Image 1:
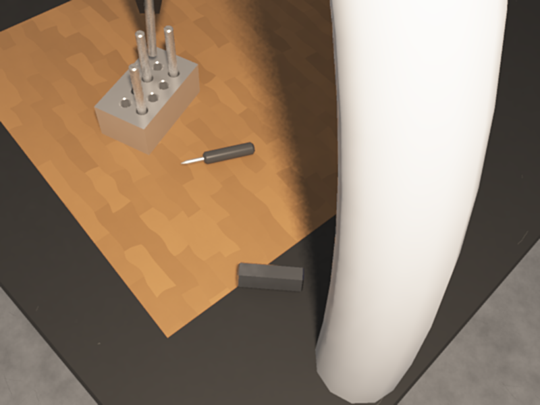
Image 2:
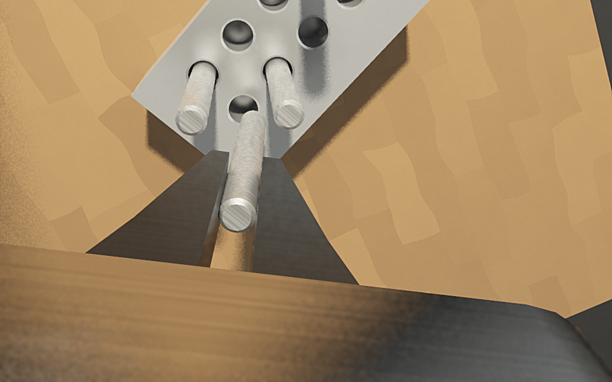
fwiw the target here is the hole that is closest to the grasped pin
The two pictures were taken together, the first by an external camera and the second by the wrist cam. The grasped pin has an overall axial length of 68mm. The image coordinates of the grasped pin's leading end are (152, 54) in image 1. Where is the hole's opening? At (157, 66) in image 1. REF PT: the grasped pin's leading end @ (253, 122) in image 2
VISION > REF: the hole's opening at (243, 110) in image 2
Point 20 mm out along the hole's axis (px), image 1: (155, 48)
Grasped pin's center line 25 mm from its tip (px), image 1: (151, 31)
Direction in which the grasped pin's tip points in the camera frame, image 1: [-0.12, 0.54, 0.84]
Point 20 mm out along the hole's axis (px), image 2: (243, 128)
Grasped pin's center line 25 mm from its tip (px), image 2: (248, 148)
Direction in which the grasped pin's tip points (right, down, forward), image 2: [-0.03, -0.38, 0.93]
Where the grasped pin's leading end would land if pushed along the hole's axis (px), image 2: (252, 109)
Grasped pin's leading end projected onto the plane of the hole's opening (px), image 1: (154, 67)
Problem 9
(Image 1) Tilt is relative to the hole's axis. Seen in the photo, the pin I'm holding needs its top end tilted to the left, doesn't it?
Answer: Yes
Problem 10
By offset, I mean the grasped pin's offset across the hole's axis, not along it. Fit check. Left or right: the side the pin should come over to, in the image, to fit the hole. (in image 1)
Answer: Right
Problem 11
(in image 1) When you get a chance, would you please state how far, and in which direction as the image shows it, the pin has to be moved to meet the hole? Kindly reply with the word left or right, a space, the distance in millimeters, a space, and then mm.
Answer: right 2.9 mm
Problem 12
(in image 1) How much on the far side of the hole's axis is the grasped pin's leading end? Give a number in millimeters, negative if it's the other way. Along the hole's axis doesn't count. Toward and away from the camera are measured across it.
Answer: -0.5
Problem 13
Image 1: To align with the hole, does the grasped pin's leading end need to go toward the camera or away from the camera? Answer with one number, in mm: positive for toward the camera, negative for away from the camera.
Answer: -0.5
